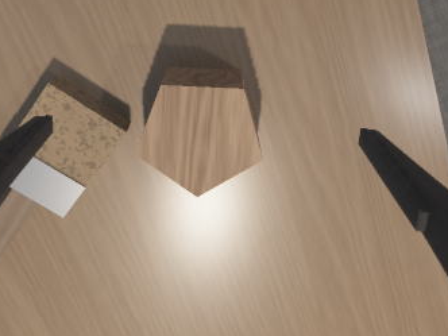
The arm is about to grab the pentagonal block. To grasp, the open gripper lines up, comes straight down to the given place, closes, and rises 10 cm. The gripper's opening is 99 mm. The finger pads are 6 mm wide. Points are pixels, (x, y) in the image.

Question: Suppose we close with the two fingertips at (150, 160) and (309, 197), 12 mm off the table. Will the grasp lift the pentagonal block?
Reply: No
